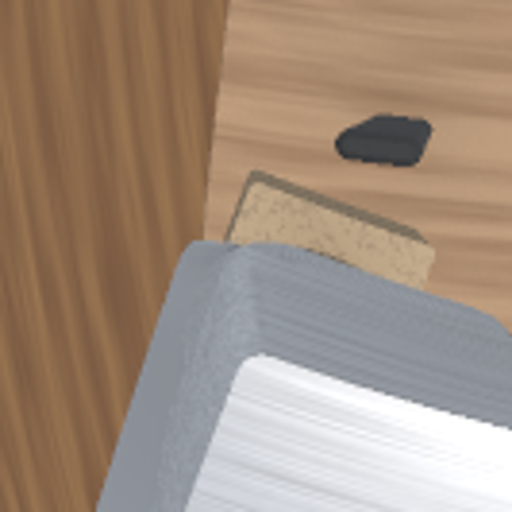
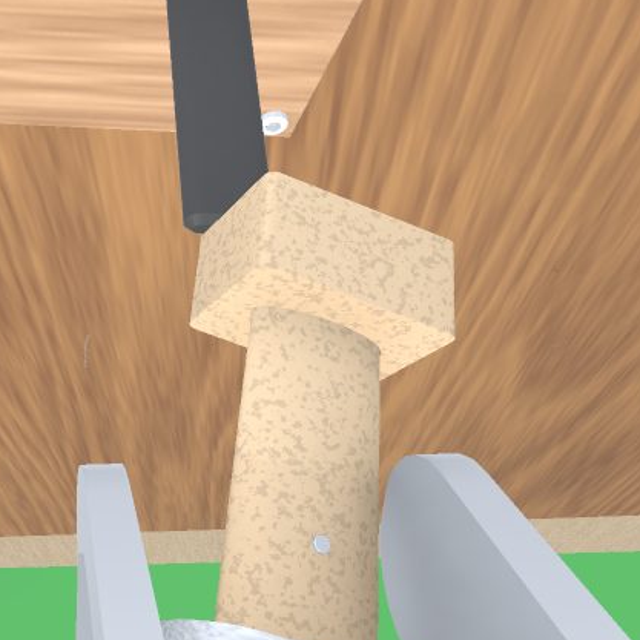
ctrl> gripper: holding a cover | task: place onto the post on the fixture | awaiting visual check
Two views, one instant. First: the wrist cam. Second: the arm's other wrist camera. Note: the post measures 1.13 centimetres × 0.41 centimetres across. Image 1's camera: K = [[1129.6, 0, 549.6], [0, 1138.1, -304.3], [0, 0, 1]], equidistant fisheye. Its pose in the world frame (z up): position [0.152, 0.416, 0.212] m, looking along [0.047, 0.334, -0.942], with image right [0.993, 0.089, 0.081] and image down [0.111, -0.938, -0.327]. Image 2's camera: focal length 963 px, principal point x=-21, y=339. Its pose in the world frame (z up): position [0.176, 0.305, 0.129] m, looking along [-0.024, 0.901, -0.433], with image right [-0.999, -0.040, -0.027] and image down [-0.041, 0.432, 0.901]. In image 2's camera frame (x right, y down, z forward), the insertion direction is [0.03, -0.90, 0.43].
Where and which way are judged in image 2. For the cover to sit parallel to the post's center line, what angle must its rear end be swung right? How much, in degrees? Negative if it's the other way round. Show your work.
Leading end at x=322, y=239
30 mm back along its center line: x=305, y=502
If it were straight, that would be at x=363, y=512
The difference has a component of 56.5 px left
At about 11.32 px/mm, that's 56.5 / 11.32 = 5.0 mm
Its rear end leans asin(5.0 / 30) = 10° that way, so its leading end points right
=> 10
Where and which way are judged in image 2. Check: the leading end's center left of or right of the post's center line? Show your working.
Leading end at x=322, y=239, post at x=229, y=230
Gap along the axis ≈ 9.2 mm
Pushed straight on, it lands at x=311, y=168
Its miss has a component of 89.0 px right
Scale that way ≈ 8.91 px/mm
Offset = 89.0 / 8.91 = 10.0 mm
=> Right
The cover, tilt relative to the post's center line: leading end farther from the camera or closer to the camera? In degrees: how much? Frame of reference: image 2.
Farther, 6 degrees
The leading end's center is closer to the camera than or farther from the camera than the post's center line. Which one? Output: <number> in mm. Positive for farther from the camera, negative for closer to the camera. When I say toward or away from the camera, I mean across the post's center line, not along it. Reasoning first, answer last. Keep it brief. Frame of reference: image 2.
Leading end at x=322, y=239, post at x=229, y=230
Gap along the axis ≈ 9.2 mm
Pushed straight on, it lands at x=311, y=168
Its miss has a component of 48.2 px closer to the camera
Scale that way ≈ 4.63 px/mm
Offset = 48.2 / 4.63 = 10.4 mm
=> -10.4
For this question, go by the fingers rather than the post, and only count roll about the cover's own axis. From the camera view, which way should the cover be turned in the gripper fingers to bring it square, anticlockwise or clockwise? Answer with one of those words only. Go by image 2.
anticlockwise
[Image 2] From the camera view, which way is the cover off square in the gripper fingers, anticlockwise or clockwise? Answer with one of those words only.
clockwise
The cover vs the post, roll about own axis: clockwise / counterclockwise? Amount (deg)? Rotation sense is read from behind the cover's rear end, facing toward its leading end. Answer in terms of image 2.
Clockwise, 15 degrees
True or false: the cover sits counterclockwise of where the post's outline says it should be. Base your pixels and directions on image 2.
False.
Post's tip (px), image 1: x=378, y=148
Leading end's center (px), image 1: x=316, y=254
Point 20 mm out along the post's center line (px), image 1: x=365, y=160
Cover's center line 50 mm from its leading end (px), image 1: x=359, y=381
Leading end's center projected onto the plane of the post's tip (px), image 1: x=324, y=243
